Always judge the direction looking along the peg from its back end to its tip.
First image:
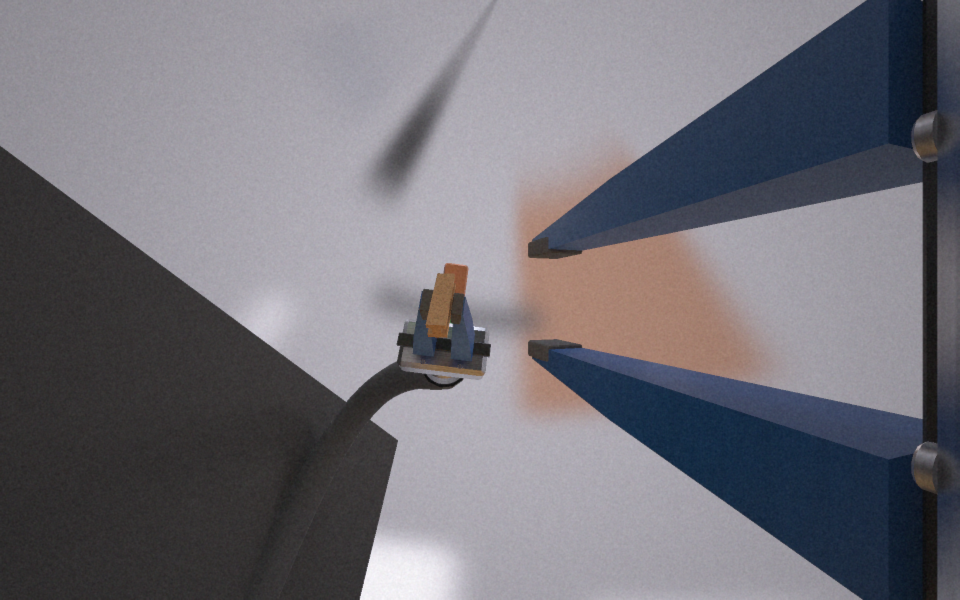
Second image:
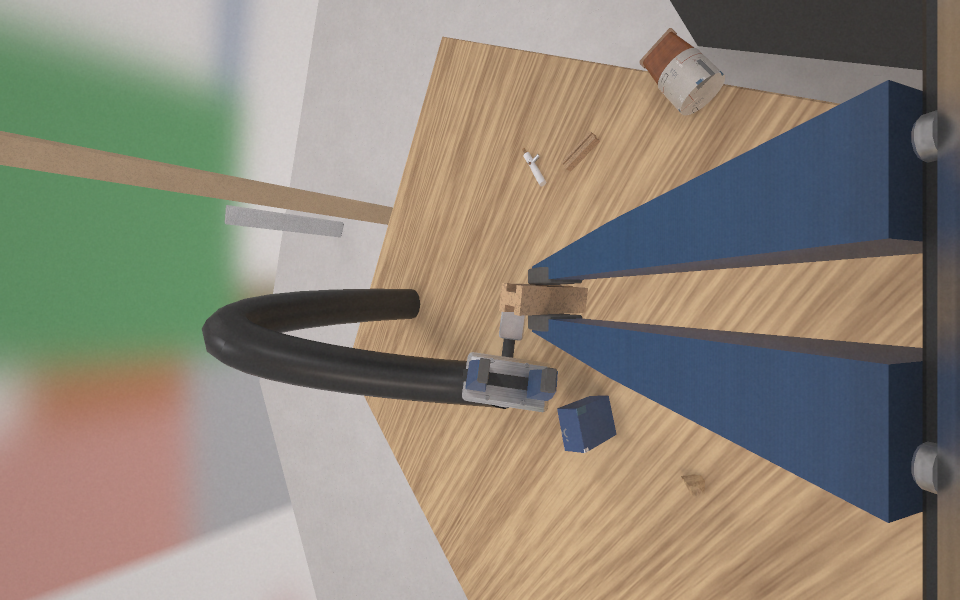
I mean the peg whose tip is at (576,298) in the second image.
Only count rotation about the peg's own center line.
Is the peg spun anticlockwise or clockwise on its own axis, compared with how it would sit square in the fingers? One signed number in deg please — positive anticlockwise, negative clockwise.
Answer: -8
